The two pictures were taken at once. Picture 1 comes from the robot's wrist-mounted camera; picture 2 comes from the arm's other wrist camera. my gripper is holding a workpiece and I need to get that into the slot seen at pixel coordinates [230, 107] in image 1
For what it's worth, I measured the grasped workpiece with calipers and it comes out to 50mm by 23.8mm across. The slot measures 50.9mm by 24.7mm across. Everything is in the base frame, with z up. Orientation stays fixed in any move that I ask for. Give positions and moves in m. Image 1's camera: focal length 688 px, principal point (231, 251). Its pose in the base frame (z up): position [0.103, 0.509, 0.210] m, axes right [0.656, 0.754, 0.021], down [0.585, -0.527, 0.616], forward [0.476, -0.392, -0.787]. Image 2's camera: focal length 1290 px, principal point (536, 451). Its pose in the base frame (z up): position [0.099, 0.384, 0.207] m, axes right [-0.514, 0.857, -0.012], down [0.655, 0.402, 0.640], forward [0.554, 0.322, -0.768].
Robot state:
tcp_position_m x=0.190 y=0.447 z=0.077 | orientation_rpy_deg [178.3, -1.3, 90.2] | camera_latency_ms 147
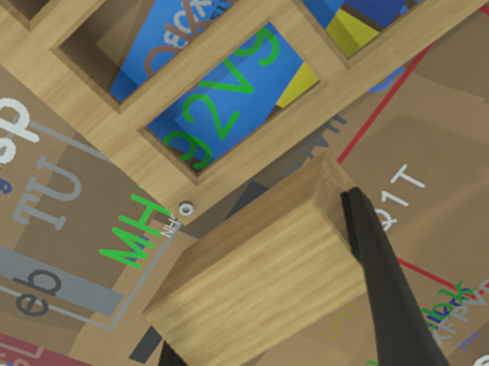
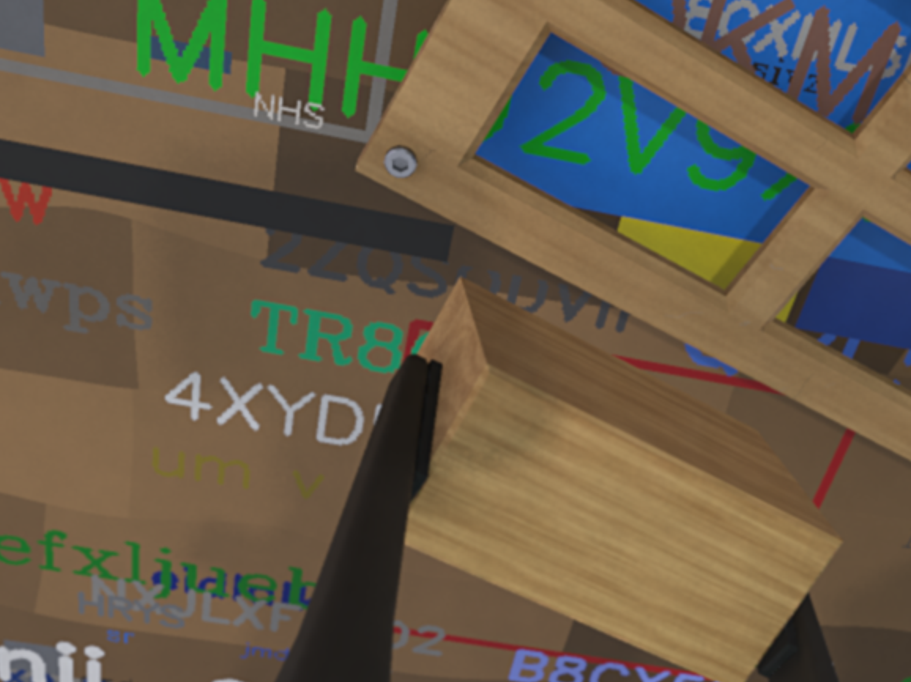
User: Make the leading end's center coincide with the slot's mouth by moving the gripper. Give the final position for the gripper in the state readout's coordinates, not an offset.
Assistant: x=0.169 y=0.449 z=0.034
